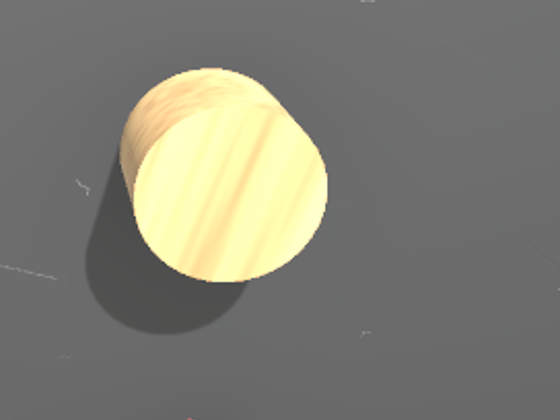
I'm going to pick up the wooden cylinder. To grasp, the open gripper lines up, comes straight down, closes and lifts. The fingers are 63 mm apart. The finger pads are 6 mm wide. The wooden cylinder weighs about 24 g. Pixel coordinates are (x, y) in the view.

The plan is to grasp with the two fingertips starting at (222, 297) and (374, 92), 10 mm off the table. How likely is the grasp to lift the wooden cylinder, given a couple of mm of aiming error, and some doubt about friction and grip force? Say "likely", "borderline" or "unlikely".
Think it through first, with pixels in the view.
Way in: clear.
The fingers overlap it by 18 mm from their tips.
They only catch its edge, so the first finger pushes it aside.
Answer: unlikely
